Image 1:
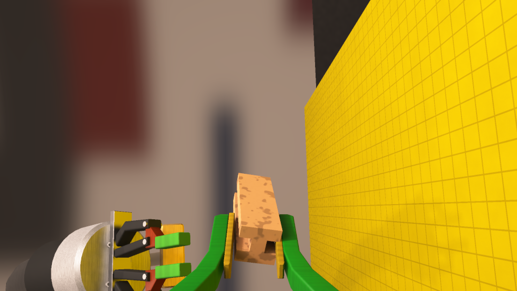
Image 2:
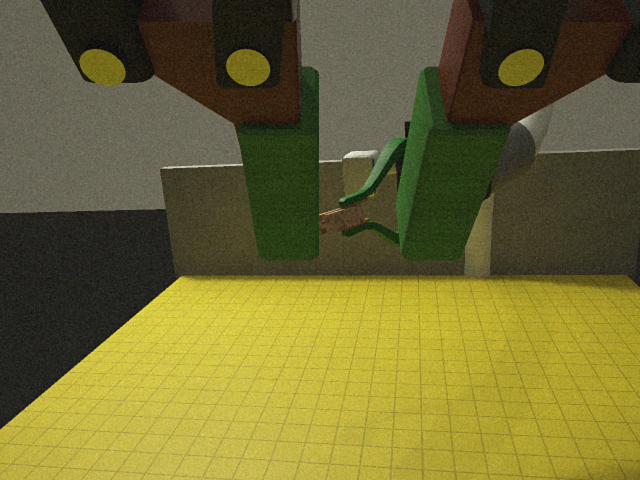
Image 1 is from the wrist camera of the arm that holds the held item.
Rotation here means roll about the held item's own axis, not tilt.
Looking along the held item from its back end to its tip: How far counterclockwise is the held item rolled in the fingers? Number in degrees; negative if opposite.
-10.7

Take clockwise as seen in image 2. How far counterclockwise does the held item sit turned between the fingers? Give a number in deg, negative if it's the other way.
+10.7

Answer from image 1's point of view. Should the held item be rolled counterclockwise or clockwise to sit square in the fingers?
counterclockwise

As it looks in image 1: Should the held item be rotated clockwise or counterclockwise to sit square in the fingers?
counterclockwise
